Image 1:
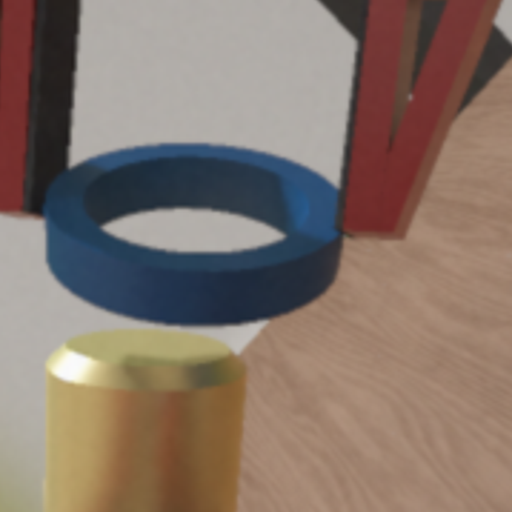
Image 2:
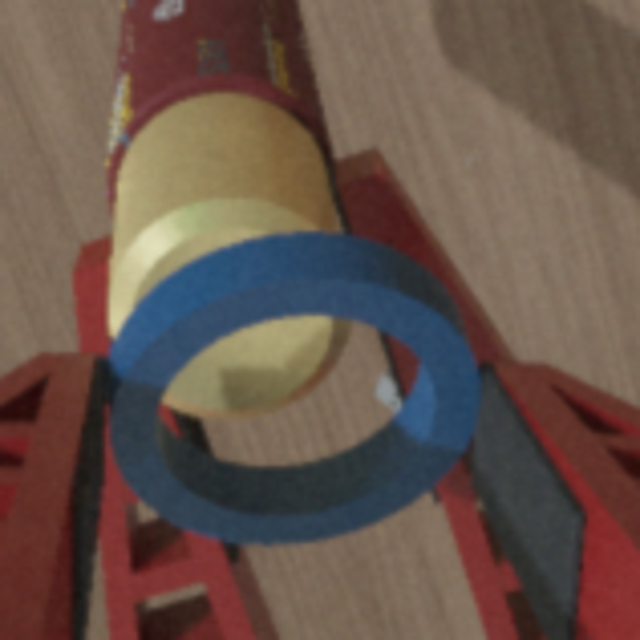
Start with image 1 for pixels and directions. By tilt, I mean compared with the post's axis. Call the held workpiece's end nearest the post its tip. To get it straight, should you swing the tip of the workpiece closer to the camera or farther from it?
closer

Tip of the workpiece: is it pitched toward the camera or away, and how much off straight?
Away, 17°

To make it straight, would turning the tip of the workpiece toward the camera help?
Yes

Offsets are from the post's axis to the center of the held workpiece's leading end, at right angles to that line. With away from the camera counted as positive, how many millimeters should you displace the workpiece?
1.0 mm

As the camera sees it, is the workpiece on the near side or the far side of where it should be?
the near side

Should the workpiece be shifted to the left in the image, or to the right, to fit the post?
It should be shifted to the left.

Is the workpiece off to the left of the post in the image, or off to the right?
It's off to the right.
